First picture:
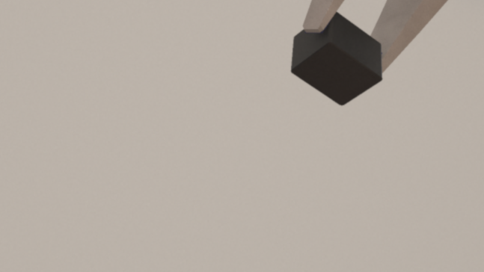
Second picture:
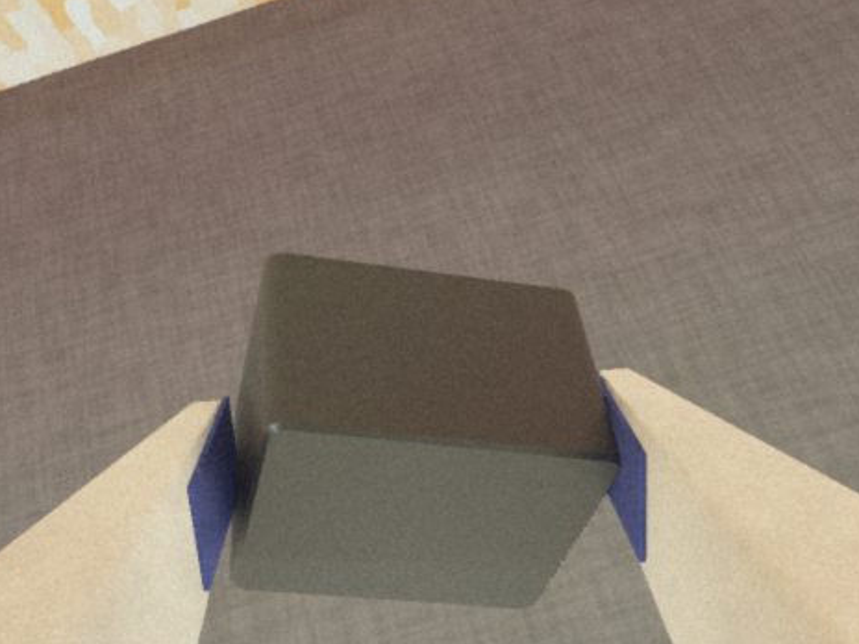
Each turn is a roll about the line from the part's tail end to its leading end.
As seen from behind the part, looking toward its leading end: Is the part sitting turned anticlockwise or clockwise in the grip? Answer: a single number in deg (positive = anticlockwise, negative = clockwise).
-18
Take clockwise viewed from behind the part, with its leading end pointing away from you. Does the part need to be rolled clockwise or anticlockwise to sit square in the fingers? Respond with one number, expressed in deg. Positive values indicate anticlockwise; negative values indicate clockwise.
+18
